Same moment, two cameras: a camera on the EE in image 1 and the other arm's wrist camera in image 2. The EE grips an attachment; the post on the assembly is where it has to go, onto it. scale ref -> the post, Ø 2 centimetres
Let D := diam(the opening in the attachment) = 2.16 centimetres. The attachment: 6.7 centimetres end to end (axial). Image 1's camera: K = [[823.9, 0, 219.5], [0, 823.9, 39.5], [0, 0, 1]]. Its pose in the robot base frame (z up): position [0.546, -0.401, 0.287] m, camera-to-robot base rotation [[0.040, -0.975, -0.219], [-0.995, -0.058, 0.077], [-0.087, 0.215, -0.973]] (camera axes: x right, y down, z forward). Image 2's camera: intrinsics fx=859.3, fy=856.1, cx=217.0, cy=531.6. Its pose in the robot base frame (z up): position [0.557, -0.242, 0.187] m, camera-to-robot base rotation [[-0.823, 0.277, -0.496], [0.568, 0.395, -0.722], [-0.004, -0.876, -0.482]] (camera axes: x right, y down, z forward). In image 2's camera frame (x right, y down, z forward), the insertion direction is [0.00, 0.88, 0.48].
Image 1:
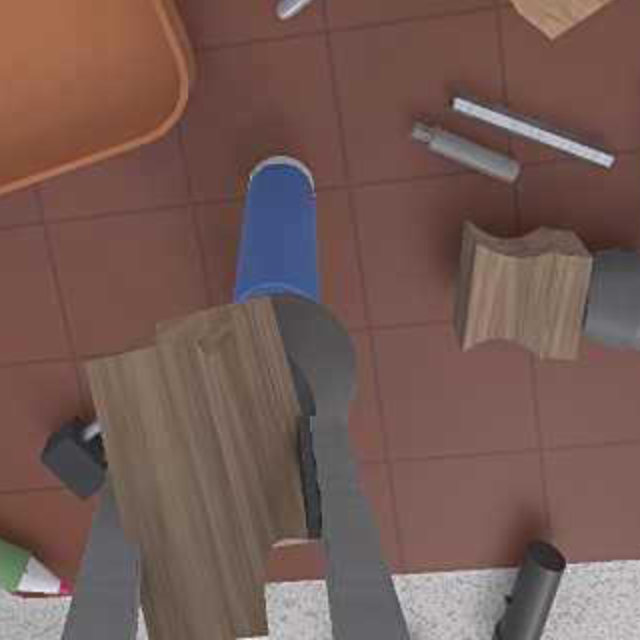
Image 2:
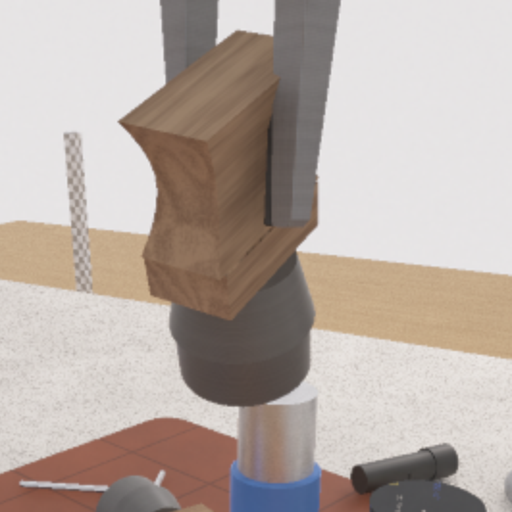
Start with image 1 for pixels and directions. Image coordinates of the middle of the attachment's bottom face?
(287, 364)
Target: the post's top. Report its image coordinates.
(273, 375)
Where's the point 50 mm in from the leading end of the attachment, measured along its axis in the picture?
(211, 448)
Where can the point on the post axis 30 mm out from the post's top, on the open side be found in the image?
(270, 466)
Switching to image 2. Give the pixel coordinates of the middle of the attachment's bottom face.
(245, 363)
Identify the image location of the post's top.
(278, 391)
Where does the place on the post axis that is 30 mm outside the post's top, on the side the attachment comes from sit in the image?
(282, 269)
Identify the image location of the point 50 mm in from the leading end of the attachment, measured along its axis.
(229, 167)
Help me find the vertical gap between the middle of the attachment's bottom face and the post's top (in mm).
8.1 mm
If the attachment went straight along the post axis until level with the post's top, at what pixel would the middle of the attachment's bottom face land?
(244, 394)
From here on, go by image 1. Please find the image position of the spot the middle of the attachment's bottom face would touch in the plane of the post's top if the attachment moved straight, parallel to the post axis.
(287, 344)
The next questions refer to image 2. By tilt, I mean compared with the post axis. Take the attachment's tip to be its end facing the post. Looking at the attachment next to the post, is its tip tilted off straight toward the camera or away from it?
Its tip is tilted off away from the camera.
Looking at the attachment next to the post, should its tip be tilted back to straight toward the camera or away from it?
Its tip should be tilted back toward the camera.
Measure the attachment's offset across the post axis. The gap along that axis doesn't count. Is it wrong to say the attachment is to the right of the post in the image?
Yes
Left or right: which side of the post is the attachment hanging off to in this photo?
left
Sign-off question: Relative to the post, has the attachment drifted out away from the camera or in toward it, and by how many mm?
In toward the camera, 2.9 mm
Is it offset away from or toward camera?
Toward
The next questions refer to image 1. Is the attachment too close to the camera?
Yes.
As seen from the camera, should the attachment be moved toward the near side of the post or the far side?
far
